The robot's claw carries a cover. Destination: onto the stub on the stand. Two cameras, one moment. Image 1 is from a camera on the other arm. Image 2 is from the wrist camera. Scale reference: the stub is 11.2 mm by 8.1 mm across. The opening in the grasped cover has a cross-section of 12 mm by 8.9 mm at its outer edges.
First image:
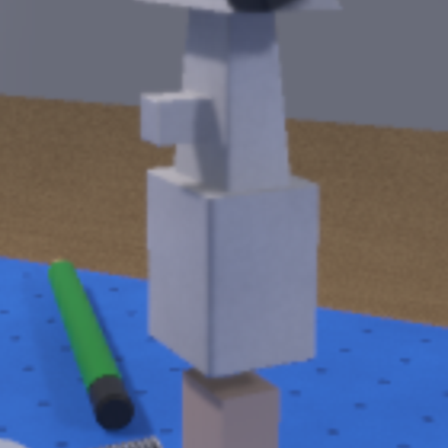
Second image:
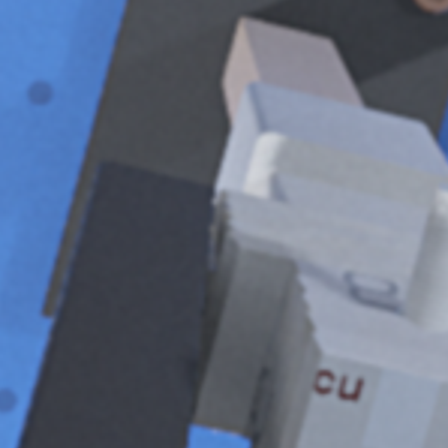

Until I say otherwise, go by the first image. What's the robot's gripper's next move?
It's lined up and straight, so guide it straight on.

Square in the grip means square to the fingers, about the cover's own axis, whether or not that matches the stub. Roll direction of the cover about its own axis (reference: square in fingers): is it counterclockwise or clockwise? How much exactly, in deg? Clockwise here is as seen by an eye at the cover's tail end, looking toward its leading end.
0.0°

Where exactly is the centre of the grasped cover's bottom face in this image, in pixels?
[229, 346]

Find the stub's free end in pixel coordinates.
[229, 379]

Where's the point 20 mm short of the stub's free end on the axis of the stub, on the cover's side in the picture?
[230, 226]

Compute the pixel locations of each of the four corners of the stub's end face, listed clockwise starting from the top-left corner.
[181, 370], [237, 359], [279, 388], [221, 400]

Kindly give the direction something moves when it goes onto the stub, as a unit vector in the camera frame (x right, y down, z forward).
[0.00, 0.96, 0.27]

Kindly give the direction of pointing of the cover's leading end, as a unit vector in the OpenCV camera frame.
[0.00, 0.96, 0.27]

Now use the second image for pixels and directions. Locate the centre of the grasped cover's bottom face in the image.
[317, 177]

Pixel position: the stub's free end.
[313, 165]

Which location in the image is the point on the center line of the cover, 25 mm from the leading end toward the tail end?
[343, 251]

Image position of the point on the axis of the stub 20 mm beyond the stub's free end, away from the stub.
[332, 221]

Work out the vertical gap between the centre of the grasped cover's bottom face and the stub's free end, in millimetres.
4

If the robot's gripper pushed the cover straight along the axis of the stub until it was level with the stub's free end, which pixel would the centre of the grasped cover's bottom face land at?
[313, 165]

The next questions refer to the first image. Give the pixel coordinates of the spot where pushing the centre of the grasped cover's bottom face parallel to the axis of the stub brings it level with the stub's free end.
[229, 379]

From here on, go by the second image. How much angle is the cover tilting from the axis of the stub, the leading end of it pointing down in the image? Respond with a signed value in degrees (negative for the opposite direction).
0.0

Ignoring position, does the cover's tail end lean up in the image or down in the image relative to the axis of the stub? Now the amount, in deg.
0.0°
